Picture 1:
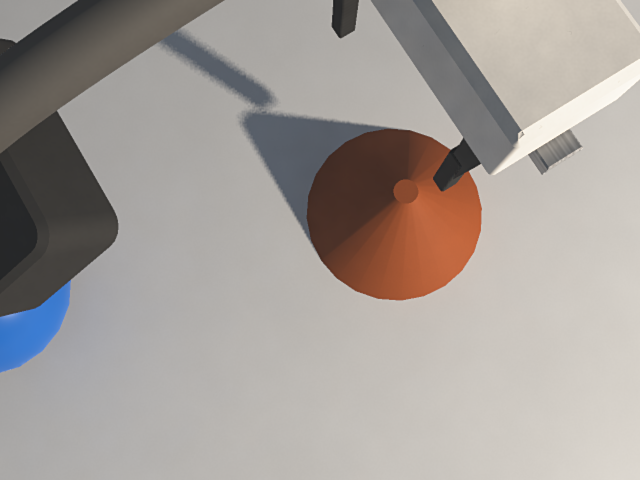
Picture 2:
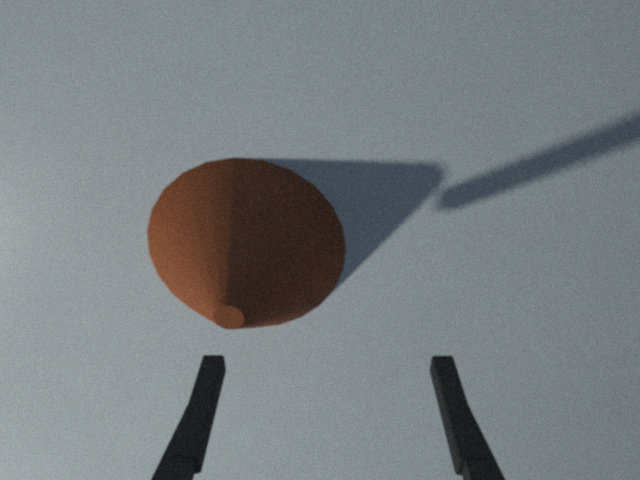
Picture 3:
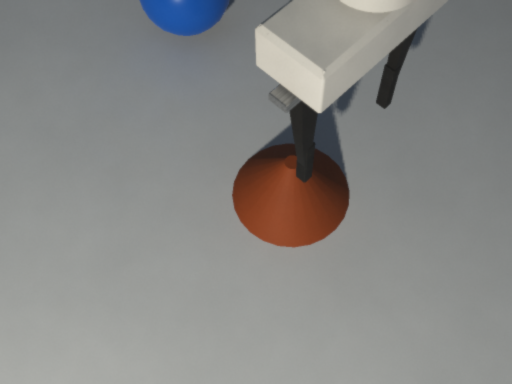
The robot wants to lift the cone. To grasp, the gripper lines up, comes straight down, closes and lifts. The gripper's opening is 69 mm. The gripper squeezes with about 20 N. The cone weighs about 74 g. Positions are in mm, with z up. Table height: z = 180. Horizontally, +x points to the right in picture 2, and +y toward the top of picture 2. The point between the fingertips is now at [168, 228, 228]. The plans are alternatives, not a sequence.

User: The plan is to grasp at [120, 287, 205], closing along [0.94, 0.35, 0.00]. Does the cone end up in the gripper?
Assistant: No.

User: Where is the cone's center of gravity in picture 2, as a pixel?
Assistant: [242, 267]

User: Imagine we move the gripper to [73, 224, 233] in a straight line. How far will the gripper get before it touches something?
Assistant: All the way
